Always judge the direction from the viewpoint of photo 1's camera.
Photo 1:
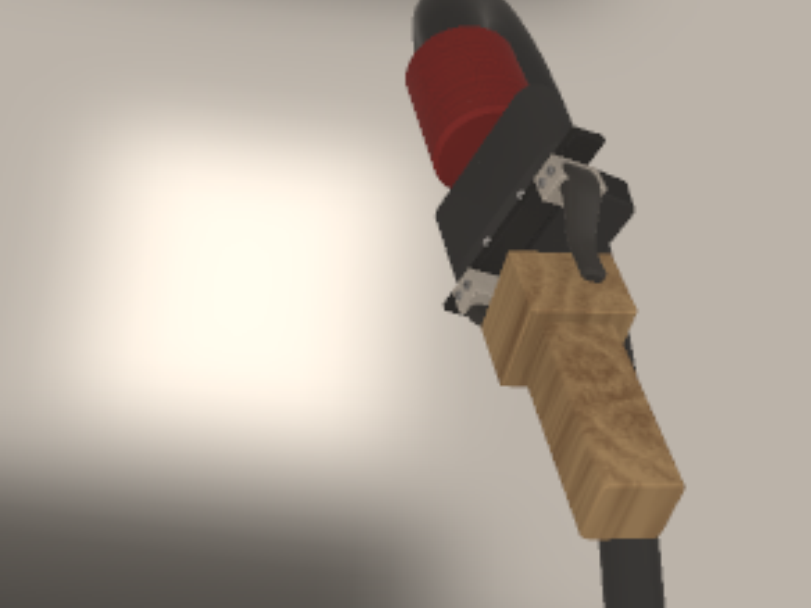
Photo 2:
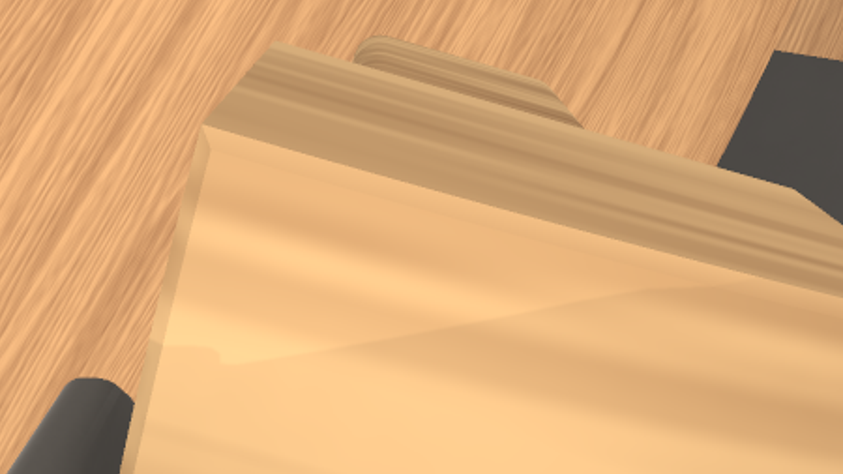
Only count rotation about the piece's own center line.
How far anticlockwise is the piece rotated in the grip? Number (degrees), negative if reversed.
+16

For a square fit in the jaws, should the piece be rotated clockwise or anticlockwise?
Clockwise
